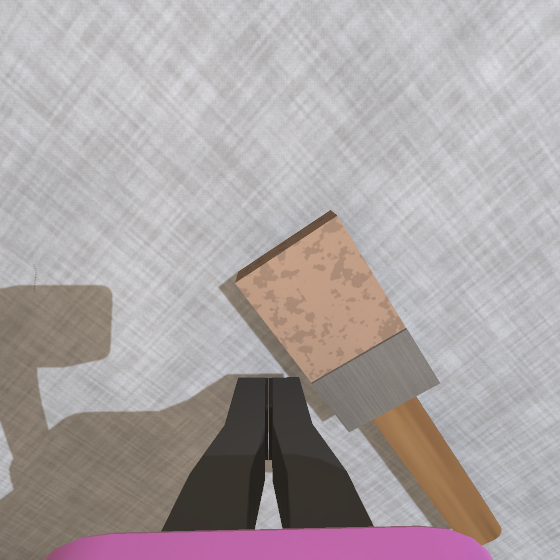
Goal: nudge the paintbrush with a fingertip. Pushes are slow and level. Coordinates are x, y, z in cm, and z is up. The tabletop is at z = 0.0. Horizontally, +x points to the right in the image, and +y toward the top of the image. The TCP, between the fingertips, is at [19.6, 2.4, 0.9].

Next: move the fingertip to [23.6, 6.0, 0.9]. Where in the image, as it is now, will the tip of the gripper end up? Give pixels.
[386, 312]

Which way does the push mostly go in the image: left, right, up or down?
right

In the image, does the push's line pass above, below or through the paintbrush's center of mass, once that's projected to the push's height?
Above it

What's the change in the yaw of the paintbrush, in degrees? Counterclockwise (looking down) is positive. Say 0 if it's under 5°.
-32
